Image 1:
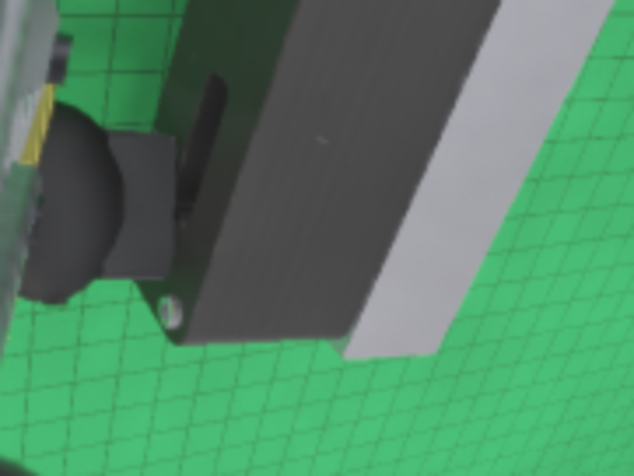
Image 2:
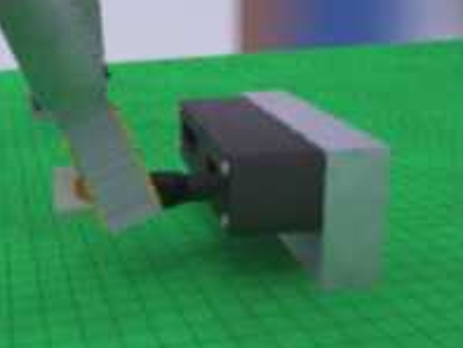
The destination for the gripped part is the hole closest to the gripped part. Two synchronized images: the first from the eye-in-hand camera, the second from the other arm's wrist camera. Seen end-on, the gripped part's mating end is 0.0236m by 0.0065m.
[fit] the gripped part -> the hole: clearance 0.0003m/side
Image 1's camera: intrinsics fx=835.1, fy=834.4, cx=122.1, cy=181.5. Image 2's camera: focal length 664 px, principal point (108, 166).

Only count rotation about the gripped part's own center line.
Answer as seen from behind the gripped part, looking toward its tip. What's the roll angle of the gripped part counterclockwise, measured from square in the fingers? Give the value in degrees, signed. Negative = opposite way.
25.3
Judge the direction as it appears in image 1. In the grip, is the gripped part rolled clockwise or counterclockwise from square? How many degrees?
counterclockwise, 25.3 deg
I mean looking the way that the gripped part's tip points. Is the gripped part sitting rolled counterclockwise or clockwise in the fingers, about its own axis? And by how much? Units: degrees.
counterclockwise, 25.3 deg
